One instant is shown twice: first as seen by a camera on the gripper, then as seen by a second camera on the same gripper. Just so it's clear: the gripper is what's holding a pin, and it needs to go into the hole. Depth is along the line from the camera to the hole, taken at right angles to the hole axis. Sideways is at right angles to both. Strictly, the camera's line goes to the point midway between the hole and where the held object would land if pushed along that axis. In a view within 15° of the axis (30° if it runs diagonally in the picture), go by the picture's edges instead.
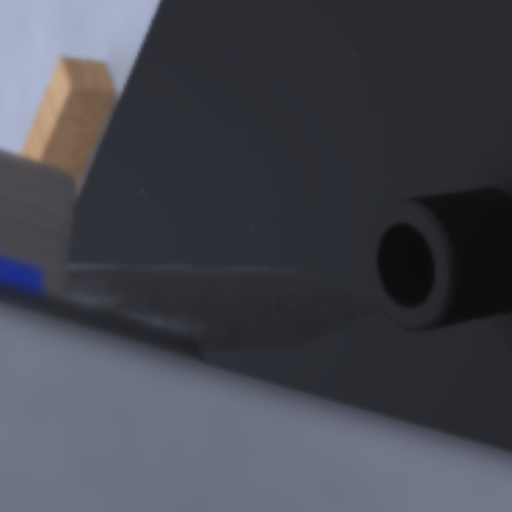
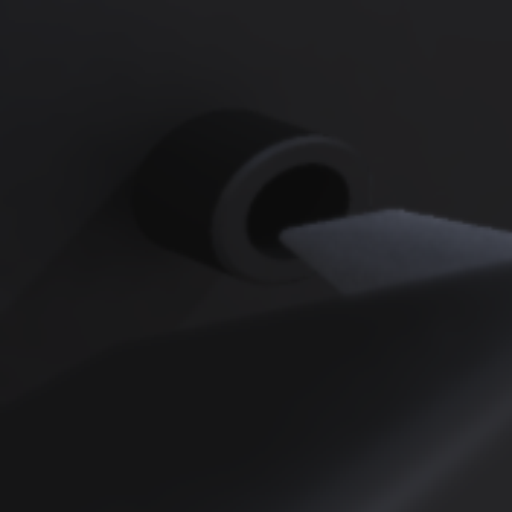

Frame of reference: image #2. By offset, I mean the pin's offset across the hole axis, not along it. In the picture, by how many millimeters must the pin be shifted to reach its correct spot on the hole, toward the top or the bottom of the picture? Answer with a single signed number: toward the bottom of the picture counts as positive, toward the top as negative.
-2 mm
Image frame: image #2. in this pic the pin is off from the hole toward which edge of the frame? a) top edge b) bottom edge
b
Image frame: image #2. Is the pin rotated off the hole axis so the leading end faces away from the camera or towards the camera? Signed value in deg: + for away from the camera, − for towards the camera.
-5
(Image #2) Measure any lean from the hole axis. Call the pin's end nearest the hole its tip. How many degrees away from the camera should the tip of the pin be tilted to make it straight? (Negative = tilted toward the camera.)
5°
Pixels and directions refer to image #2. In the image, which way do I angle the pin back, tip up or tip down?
Tip up
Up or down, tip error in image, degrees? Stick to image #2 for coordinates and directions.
Down 6°
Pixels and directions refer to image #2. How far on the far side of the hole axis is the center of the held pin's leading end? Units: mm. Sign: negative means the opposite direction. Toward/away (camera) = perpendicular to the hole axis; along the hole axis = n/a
-2
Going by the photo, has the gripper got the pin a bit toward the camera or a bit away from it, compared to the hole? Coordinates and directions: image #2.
A bit toward the camera, 2 mm.
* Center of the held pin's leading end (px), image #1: (374, 308)
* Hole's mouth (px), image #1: (405, 265)
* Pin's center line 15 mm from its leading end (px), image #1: (221, 308)
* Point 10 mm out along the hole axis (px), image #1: (313, 281)
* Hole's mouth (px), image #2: (299, 211)
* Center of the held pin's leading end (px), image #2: (286, 235)
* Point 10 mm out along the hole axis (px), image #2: (383, 242)
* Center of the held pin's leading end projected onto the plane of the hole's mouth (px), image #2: (254, 223)
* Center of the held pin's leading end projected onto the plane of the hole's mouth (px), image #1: (408, 301)
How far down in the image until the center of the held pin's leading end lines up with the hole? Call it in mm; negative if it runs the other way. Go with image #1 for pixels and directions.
-3
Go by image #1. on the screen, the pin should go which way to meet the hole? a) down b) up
b
